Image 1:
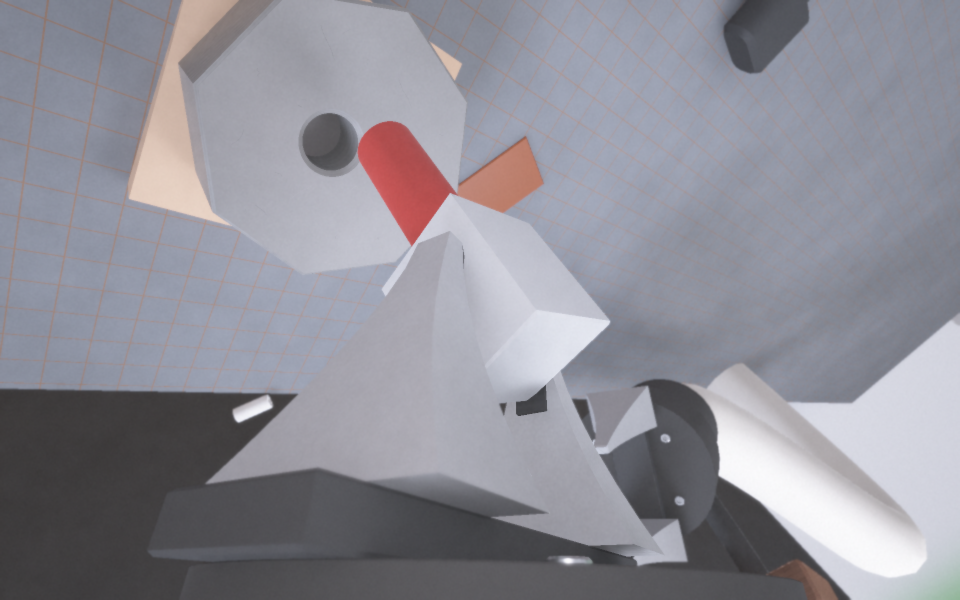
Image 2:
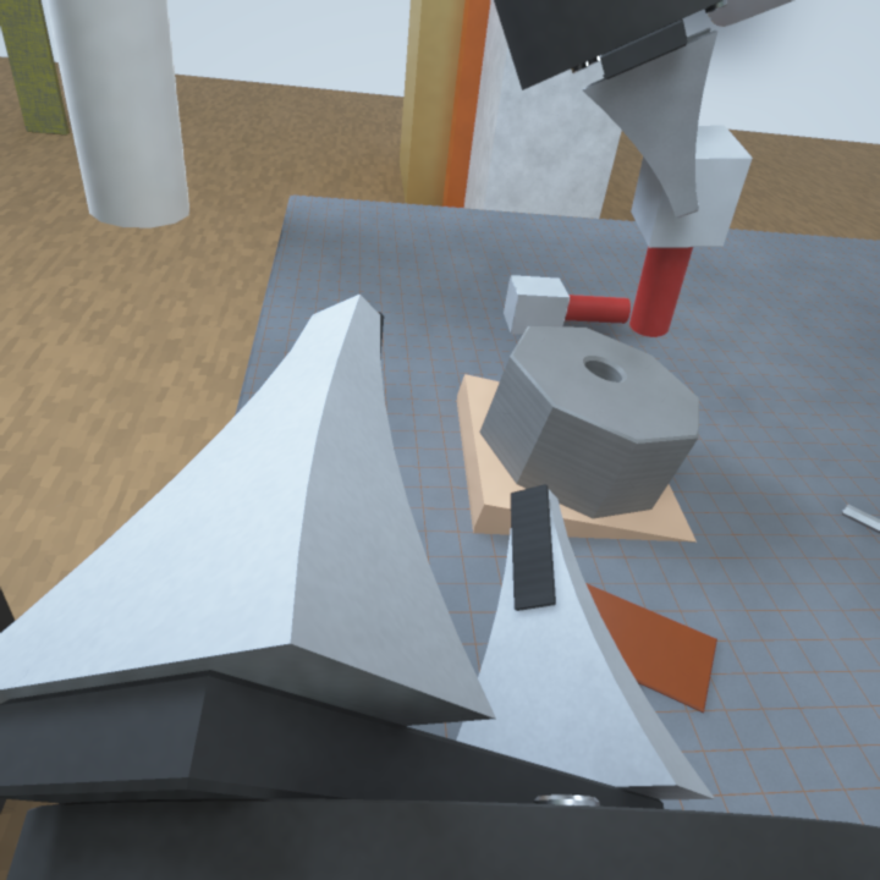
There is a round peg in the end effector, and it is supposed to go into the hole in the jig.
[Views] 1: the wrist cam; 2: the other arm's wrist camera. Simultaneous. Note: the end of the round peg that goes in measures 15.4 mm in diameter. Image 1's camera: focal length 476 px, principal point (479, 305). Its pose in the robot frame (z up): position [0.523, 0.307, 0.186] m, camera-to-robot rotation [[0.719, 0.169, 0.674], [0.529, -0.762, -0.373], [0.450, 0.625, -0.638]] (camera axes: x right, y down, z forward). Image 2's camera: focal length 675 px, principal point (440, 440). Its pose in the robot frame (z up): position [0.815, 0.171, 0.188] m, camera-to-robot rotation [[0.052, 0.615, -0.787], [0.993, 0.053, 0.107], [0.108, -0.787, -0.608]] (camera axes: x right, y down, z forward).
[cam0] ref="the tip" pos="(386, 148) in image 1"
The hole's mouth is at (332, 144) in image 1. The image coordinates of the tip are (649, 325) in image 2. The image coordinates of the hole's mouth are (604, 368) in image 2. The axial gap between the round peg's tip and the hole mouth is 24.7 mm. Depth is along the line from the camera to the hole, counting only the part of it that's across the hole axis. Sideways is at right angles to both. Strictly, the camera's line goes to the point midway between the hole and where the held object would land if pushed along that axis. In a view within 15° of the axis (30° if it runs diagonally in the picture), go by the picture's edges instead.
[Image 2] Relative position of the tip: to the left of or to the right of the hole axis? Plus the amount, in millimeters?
Right, 7.8 mm
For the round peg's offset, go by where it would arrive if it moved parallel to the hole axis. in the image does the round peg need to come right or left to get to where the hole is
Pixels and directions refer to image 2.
left
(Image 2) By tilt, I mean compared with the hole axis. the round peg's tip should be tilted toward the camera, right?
yes
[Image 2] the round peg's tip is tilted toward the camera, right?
no
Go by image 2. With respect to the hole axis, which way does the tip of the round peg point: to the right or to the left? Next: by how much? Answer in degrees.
Right, 10.9°
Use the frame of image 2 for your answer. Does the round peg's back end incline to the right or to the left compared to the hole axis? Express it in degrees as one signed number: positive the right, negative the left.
-10.9
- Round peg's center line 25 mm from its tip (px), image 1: (426, 208)
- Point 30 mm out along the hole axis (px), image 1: (371, 173)
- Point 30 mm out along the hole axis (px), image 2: (637, 305)
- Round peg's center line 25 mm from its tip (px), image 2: (664, 269)
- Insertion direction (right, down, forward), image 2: [-0.28, 0.77, 0.58]
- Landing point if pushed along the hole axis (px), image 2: (622, 376)
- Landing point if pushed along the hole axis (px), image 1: (353, 127)
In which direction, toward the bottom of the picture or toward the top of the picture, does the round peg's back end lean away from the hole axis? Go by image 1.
Down
